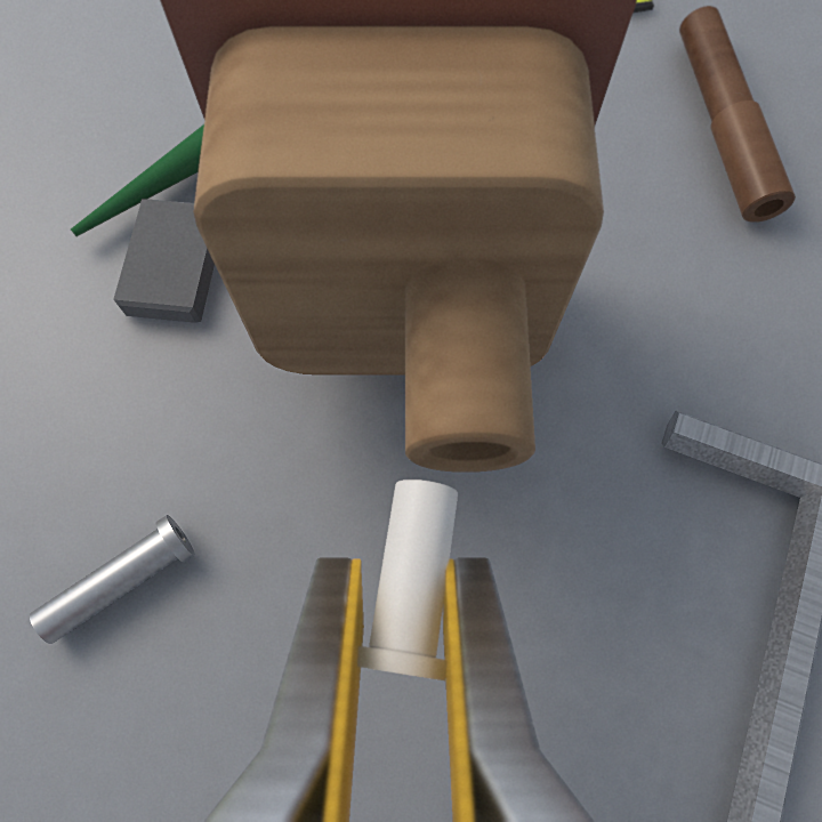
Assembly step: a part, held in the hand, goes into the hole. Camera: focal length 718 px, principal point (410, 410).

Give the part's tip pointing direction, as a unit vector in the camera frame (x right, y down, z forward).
[0.15, -0.93, 0.34]
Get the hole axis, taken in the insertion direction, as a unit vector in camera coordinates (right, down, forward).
[0.00, -0.94, 0.34]
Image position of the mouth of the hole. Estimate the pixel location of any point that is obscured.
(469, 456)
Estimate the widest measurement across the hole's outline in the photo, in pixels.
81 px
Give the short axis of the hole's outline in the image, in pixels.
23 px
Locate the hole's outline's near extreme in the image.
(470, 443)
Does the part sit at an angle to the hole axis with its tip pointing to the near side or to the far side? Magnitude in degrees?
Far side, 1°
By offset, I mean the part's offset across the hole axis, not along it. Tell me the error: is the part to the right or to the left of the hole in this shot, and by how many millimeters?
To the left, 5.1 millimeters
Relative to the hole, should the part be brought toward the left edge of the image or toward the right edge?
It should be brought toward the right edge.
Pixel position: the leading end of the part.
(426, 489)
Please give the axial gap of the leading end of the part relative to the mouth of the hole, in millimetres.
4.0 mm
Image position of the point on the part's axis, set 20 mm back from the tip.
(399, 671)
